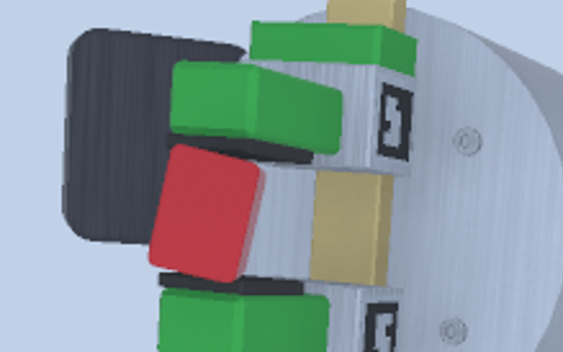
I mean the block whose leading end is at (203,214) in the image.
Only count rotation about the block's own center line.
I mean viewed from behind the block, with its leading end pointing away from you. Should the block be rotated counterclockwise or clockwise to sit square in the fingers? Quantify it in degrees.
clockwise, 9°
